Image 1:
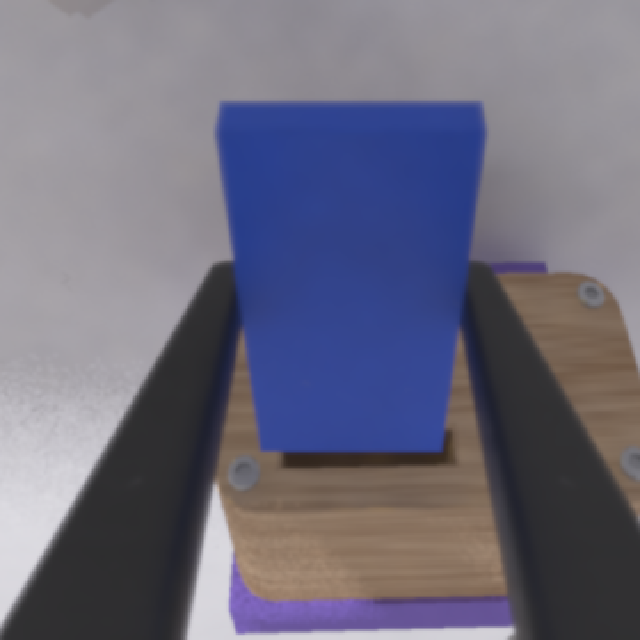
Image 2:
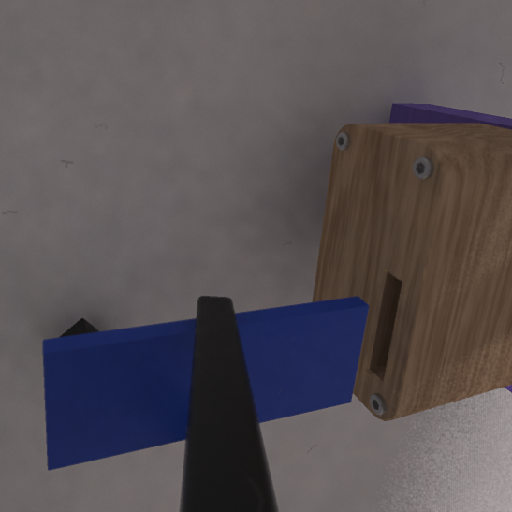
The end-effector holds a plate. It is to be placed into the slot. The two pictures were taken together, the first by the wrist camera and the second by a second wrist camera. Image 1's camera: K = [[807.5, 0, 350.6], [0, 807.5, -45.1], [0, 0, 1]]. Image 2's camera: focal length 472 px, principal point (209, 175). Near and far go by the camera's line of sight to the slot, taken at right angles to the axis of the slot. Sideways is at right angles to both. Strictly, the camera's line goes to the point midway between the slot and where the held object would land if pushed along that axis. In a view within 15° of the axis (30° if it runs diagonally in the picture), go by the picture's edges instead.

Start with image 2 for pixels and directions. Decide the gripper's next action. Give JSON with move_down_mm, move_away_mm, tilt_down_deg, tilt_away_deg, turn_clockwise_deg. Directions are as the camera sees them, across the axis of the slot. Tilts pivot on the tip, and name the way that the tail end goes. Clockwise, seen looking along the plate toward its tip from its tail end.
{"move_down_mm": -3.8, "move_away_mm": -0.2, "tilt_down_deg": 2, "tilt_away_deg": -2, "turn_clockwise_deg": -1}
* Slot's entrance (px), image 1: (368, 447)
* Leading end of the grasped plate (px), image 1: (351, 437)
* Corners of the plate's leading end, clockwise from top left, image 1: (263, 422), (438, 422), (441, 452), (260, 452)
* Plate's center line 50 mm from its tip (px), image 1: (351, 248)
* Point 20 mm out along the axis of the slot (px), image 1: (370, 394)
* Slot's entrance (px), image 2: (382, 328)
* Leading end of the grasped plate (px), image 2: (355, 350)
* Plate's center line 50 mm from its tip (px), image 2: (160, 385)
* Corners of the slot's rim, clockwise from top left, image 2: (384, 272), (400, 282), (381, 382), (367, 369)
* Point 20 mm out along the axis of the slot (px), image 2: (318, 341)
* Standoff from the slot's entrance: 10.2 mm
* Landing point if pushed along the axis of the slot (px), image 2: (387, 343)
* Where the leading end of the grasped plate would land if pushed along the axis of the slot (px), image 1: (350, 462)
